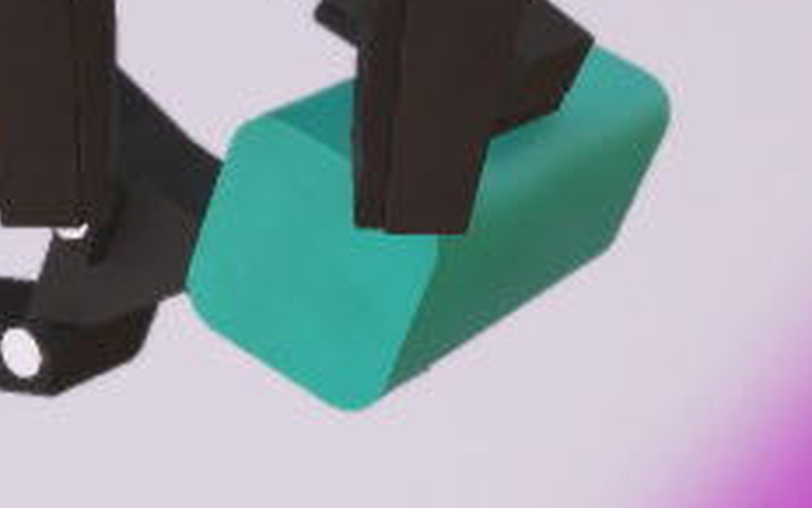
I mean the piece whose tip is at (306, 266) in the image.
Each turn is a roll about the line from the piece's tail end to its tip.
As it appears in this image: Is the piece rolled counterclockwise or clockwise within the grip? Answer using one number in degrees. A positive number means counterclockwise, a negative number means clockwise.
3
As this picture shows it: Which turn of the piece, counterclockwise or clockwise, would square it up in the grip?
clockwise
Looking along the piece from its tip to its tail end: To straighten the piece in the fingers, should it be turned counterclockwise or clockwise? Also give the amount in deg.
clockwise, 3°
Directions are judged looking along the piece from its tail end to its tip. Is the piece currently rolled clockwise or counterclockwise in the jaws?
clockwise
